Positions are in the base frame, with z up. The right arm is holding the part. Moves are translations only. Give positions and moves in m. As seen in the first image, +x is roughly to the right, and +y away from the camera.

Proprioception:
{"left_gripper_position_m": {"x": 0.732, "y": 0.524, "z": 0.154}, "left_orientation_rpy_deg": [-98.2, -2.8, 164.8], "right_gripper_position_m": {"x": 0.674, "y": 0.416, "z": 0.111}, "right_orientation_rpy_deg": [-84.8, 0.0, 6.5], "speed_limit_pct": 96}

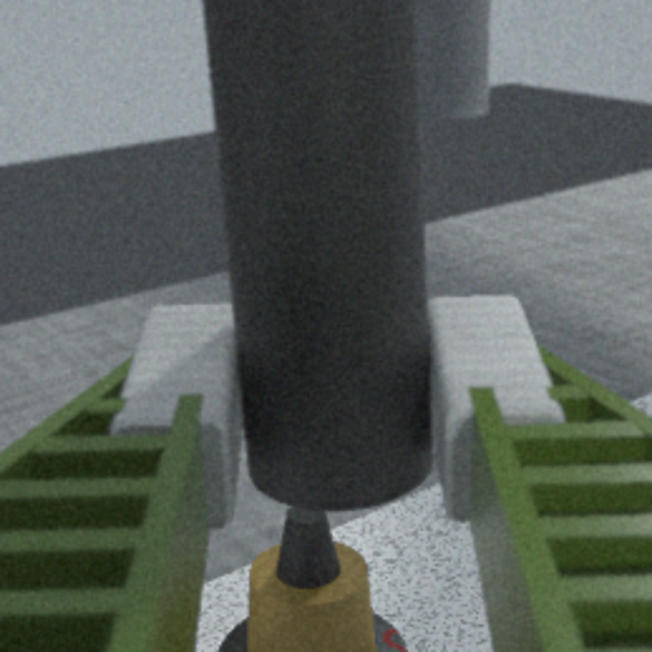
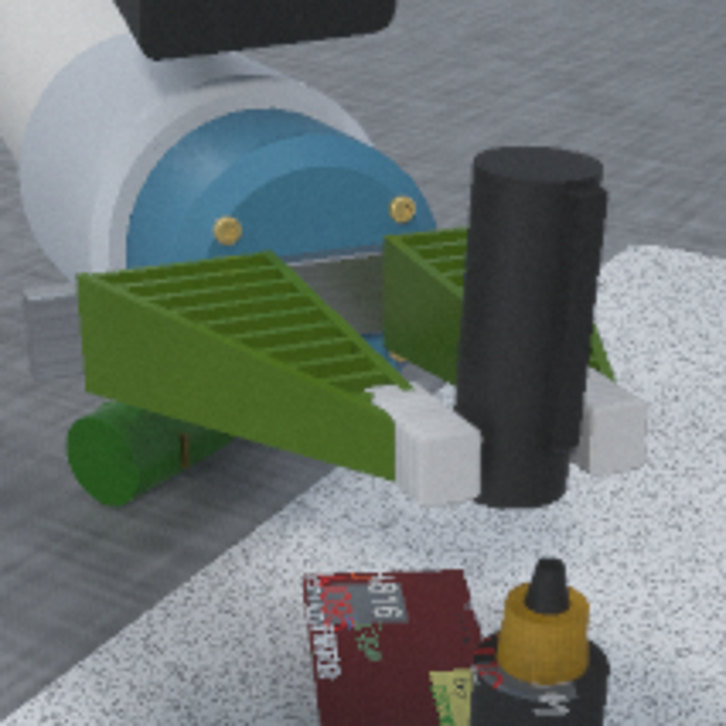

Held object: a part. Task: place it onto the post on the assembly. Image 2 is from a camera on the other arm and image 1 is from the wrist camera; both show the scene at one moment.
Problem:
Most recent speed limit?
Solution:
96%

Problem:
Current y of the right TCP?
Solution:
0.416

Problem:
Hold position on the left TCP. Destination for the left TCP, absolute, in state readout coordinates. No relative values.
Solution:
{"x": 0.732, "y": 0.524, "z": 0.154}

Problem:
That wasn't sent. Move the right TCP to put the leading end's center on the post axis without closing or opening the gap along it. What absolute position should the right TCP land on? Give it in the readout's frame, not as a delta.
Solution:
{"x": 0.669, "y": 0.424, "z": 0.111}
